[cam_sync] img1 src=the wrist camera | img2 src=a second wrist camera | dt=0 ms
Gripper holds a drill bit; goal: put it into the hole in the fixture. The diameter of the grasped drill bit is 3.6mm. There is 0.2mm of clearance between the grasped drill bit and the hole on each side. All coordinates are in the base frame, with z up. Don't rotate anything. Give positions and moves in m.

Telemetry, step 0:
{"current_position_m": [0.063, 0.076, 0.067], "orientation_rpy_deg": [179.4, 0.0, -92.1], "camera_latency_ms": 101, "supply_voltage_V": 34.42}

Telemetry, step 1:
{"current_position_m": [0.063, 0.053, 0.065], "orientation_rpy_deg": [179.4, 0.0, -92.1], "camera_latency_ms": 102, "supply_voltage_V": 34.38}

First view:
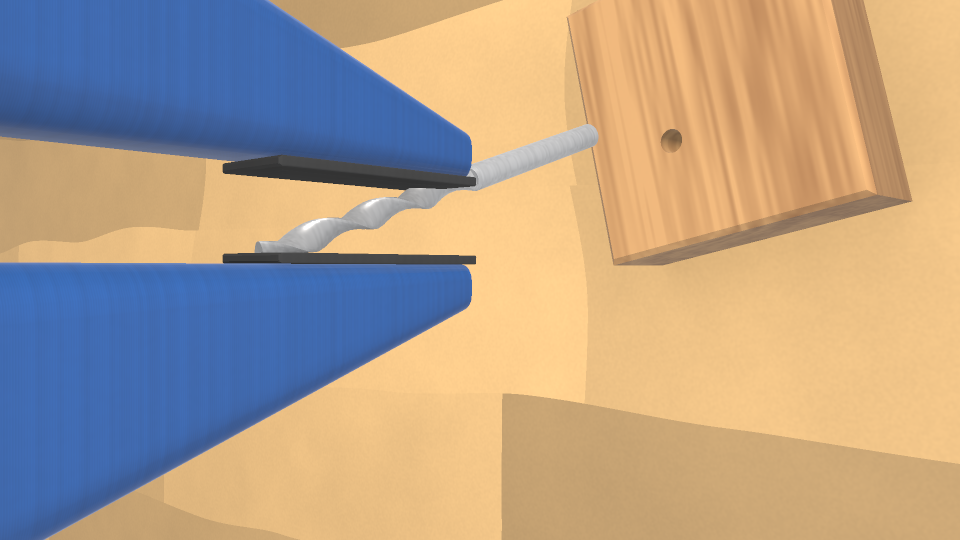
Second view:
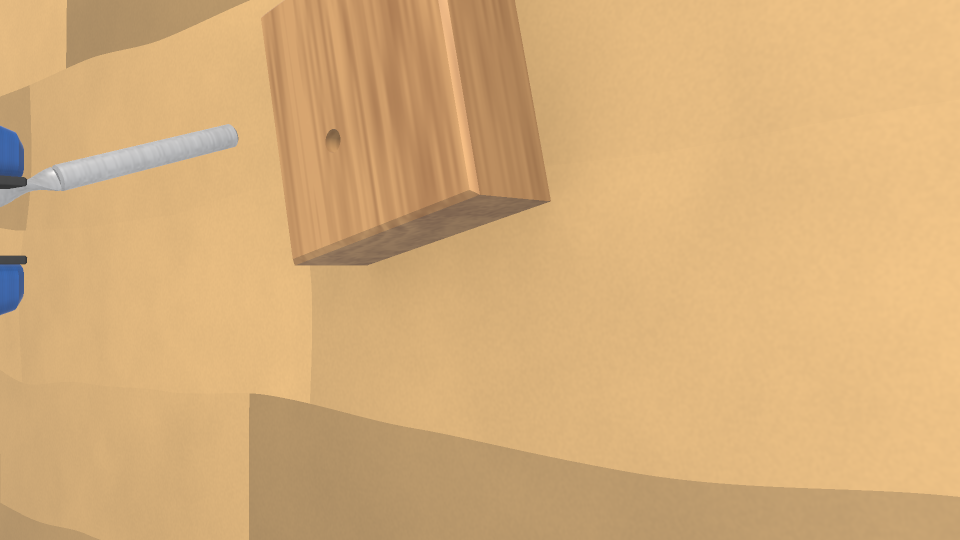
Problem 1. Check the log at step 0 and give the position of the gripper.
[0.063, 0.076, 0.067]
